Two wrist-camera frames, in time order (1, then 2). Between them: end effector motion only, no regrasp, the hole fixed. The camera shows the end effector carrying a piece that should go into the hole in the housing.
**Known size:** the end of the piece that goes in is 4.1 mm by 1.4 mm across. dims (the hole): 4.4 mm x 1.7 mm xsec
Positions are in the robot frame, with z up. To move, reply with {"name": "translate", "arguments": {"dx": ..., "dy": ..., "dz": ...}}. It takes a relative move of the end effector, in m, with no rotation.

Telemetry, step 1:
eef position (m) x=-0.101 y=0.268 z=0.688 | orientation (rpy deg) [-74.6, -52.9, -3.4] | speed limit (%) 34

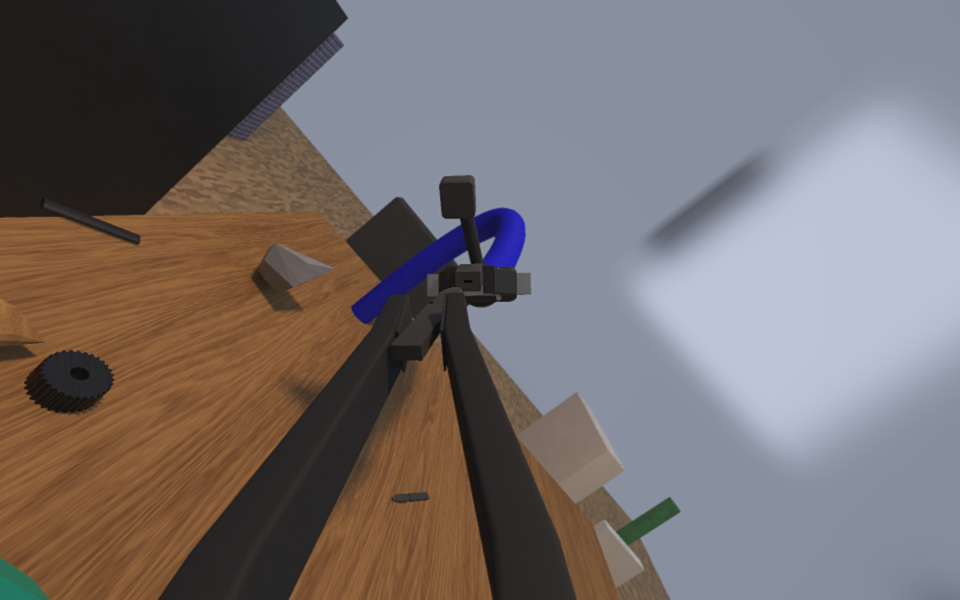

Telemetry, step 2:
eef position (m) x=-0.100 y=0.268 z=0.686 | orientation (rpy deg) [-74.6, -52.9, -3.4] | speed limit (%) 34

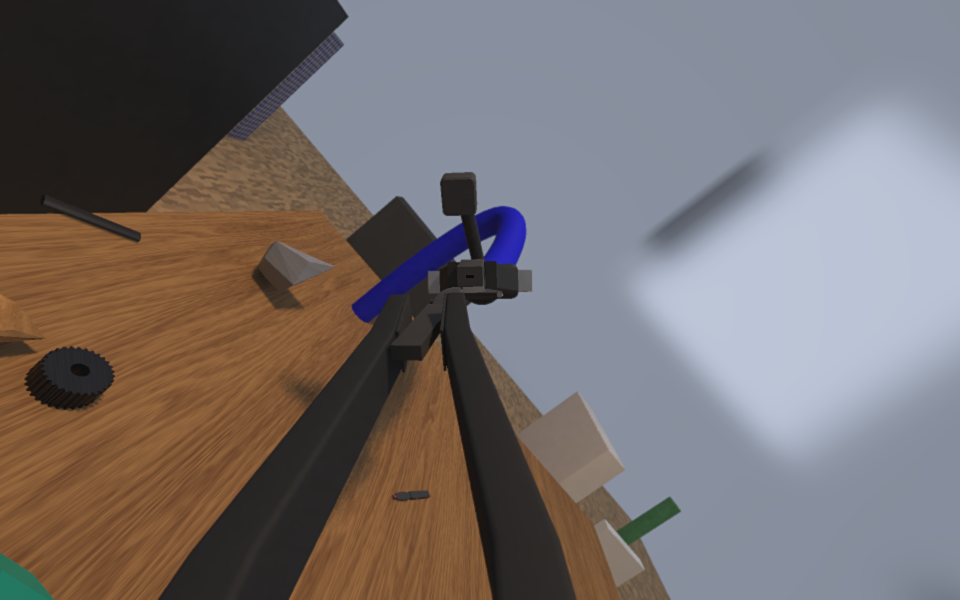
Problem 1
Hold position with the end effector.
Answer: {"name": "translate", "arguments": {"dx": 0.000, "dy": 0.000, "dz": 0.000}}
